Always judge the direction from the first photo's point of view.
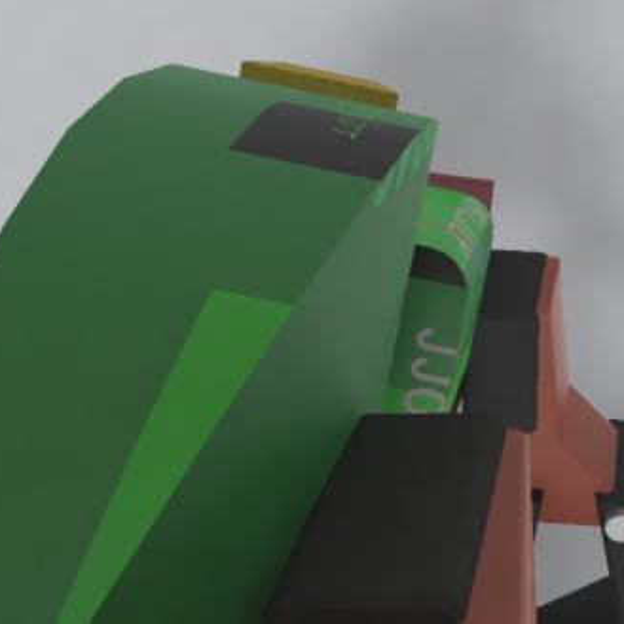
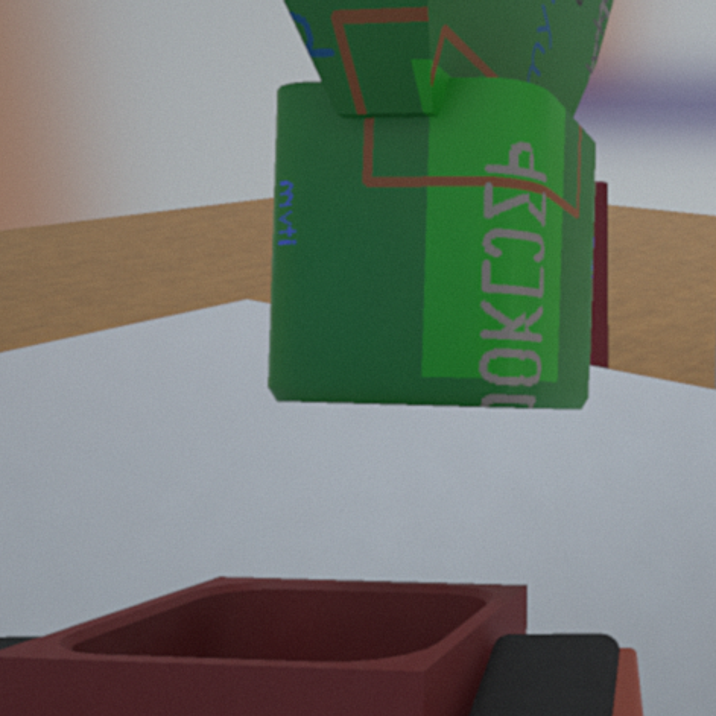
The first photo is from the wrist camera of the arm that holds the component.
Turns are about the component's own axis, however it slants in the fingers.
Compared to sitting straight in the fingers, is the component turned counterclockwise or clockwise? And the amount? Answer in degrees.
clockwise, 13.2 deg
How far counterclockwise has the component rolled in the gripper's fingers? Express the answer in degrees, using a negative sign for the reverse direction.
-13.2
